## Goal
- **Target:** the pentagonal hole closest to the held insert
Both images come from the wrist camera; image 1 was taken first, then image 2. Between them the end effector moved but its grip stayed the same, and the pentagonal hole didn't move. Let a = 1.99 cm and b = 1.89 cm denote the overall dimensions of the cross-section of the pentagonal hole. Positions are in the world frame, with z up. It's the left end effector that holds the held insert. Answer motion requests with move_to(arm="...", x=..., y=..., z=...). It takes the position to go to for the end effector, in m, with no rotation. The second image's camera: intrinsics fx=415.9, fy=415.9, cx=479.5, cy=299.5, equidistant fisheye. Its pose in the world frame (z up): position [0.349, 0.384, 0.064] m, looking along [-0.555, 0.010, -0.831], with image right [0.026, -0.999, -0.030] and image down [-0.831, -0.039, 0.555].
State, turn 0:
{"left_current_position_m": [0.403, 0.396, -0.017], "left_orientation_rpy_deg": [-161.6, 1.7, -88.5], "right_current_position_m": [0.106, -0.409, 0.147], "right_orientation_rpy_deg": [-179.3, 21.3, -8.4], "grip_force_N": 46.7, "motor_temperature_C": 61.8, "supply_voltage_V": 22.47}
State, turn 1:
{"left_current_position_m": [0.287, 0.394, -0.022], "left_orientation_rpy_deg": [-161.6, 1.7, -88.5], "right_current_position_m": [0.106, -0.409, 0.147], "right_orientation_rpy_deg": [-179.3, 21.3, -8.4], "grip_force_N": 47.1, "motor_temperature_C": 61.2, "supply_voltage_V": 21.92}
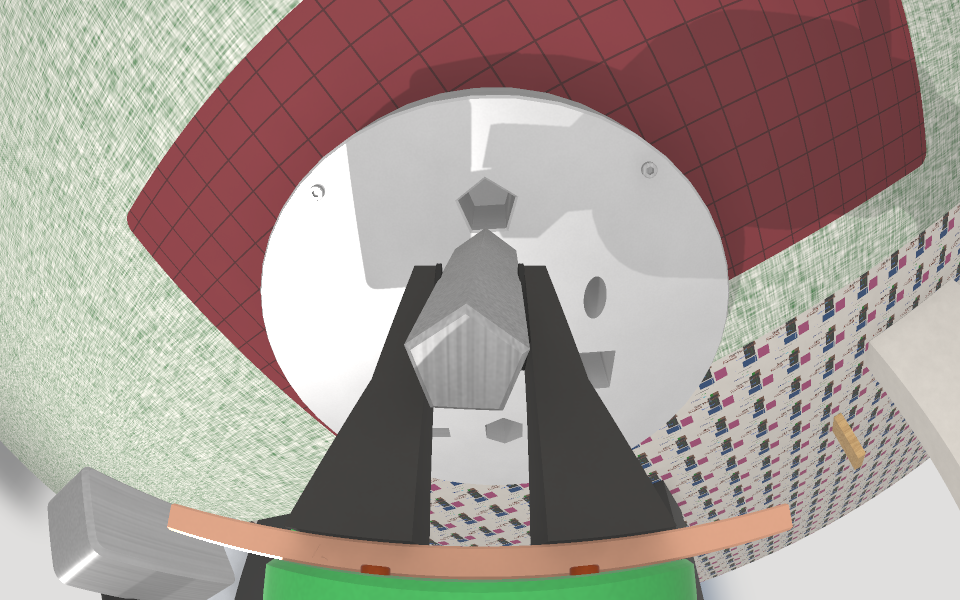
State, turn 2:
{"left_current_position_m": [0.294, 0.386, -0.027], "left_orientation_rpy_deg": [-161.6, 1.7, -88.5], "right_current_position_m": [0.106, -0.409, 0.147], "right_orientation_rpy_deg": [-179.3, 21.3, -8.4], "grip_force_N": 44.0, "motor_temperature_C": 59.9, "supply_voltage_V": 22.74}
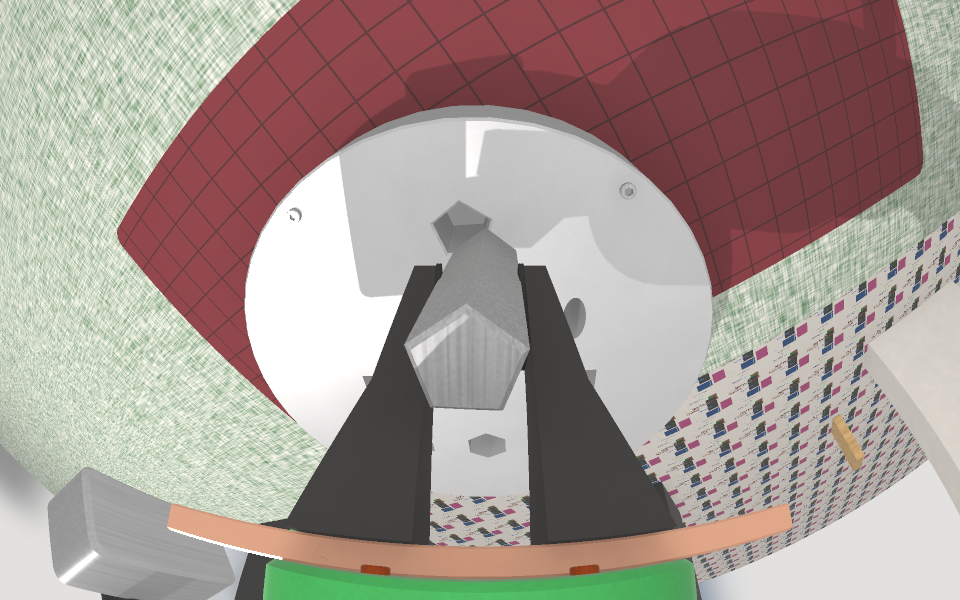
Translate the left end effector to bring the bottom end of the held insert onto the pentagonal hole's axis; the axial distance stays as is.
move_to(arm="left", x=0.298, y=0.394, z=-0.027)
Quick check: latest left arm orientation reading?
[-161.6, 1.7, -88.5]
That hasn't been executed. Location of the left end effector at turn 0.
[0.403, 0.396, -0.017]
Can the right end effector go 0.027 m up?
move_to(arm="right", x=0.106, y=-0.409, z=0.174)
